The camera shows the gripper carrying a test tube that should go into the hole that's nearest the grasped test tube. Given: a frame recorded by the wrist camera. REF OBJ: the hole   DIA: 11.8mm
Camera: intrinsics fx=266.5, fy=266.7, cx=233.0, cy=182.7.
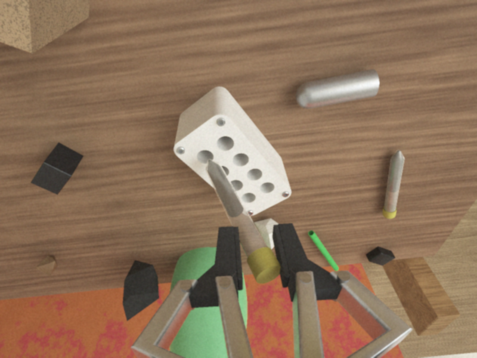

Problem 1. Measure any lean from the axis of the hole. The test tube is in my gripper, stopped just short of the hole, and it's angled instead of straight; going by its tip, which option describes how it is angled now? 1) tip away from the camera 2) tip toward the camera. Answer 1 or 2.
1
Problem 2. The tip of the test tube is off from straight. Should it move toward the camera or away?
toward
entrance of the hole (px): x=205, y=156
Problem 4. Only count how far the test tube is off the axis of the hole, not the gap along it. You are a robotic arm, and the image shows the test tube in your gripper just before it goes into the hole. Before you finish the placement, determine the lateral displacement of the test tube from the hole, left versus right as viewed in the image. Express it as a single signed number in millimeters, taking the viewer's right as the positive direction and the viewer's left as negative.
+2.8 mm
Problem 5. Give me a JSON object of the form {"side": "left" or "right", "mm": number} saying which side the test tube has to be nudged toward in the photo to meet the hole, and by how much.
{"side": "left", "mm": 2.8}
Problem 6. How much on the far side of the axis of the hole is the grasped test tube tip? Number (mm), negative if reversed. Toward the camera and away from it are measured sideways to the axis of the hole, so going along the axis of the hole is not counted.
-0.7
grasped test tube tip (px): x=209, y=160
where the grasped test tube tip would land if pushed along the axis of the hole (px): x=209, y=156
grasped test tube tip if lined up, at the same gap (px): x=205, y=161
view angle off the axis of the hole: 37°
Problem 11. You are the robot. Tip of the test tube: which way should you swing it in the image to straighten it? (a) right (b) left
a
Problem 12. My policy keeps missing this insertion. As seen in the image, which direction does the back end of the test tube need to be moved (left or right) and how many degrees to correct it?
Left, 18 degrees
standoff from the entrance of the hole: 4.7 mm
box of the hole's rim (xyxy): [196, 150, 213, 163]
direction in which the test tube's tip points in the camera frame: [-0.35, -0.61, 0.71]
